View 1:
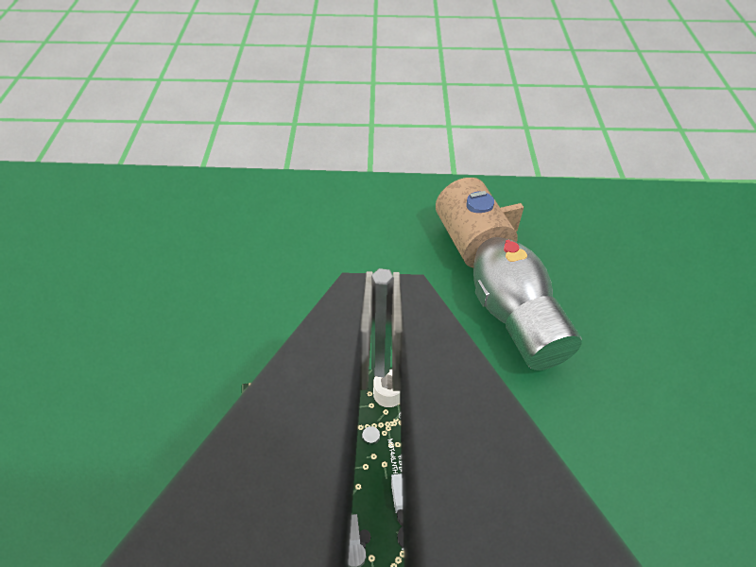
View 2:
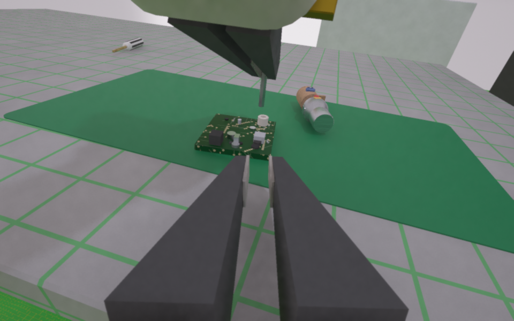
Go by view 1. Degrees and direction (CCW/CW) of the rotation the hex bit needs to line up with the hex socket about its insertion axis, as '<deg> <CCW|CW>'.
13 CW

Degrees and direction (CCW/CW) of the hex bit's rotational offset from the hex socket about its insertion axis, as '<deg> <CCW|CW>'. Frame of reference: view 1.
13 CCW

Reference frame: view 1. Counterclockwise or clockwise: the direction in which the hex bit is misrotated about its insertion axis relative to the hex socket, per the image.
counterclockwise

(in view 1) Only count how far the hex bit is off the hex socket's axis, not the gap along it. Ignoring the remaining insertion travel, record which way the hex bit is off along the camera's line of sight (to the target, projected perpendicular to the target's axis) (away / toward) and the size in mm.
Toward, 2.3 mm

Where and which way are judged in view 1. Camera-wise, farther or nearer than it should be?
Nearer

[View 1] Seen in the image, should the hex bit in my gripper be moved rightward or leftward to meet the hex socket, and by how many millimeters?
Rightward, 2.8 mm
